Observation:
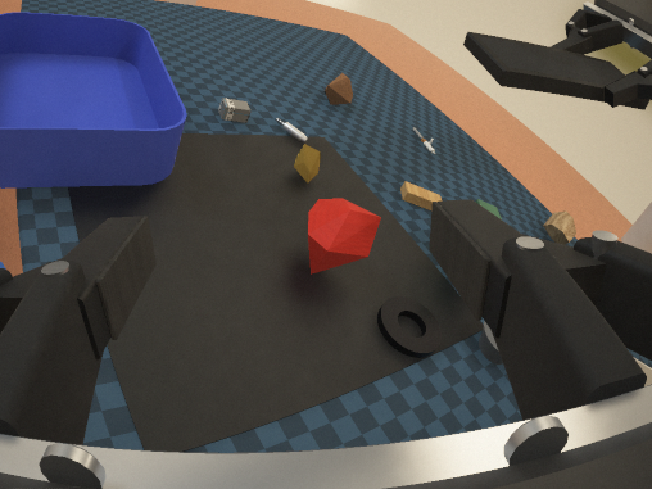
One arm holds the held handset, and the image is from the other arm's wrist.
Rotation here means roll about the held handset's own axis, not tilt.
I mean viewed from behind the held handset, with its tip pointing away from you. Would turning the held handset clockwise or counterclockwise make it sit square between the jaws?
clockwise

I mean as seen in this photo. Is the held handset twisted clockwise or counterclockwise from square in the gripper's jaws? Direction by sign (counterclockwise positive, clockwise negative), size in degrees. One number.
-5
